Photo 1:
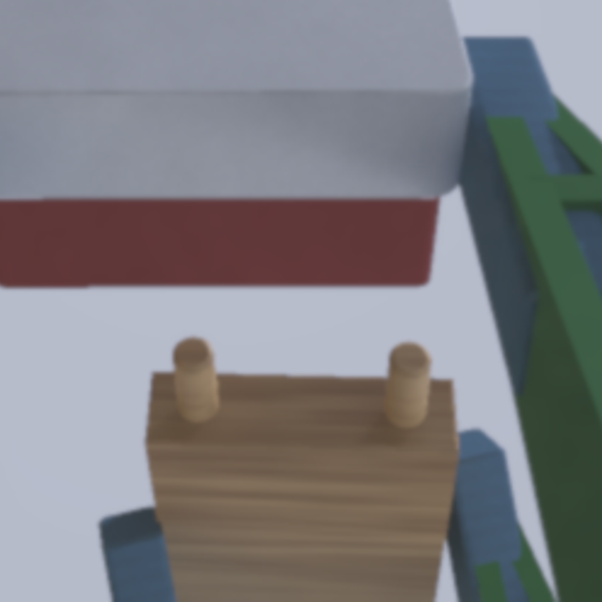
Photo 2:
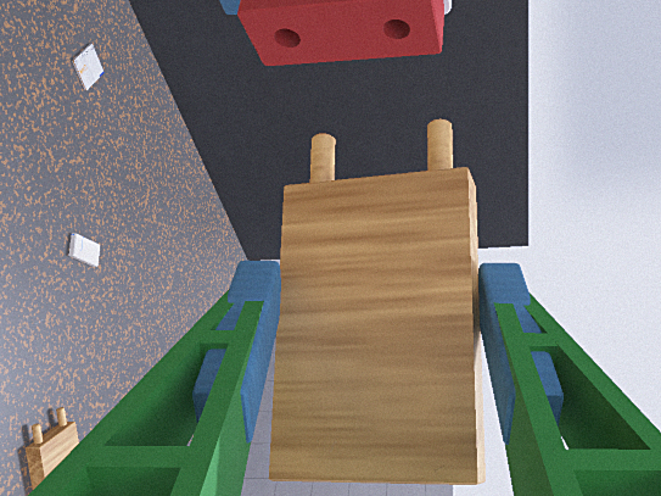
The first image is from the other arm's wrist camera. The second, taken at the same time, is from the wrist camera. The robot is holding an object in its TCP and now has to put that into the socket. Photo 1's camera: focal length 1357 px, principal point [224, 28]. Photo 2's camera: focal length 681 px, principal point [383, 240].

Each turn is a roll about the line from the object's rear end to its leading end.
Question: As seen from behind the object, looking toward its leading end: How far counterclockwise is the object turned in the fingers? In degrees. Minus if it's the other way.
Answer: 16

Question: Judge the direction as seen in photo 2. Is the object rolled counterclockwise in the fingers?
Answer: yes

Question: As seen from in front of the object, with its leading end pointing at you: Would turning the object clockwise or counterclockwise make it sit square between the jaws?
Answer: counterclockwise

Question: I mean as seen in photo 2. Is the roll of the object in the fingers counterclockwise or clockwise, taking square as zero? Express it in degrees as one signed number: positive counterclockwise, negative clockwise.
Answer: 16
